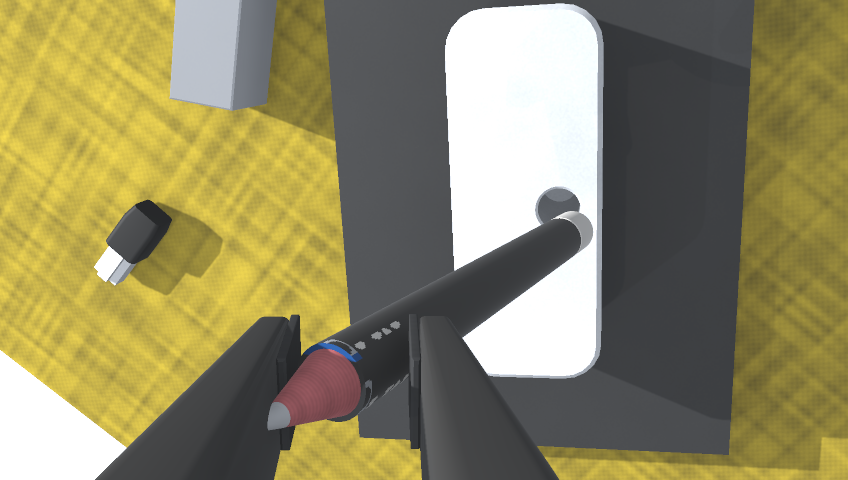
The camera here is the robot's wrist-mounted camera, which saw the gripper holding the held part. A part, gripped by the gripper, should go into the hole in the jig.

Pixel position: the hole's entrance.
(559, 209)
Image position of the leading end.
(574, 230)
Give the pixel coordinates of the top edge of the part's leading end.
(575, 214)
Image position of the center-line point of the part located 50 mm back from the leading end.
(507, 272)
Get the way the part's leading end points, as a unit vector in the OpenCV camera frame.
[0.45, -0.18, 0.87]
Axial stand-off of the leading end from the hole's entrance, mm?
Hard to tell when looking along the axis: probably 10 to 33 mm. A look from the side would settle it.
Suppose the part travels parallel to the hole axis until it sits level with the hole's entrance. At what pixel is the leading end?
(573, 216)
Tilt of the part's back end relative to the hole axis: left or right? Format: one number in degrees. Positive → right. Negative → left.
-17
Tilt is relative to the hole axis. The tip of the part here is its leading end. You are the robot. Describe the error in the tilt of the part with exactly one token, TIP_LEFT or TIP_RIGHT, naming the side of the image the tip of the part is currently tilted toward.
TIP_RIGHT
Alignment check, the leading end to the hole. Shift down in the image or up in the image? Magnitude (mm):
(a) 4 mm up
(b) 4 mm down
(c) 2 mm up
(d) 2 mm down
c
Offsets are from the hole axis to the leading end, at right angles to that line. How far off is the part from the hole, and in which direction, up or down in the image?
2 mm down
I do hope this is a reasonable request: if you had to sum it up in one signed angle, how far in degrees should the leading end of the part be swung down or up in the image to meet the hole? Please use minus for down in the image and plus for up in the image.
+3°
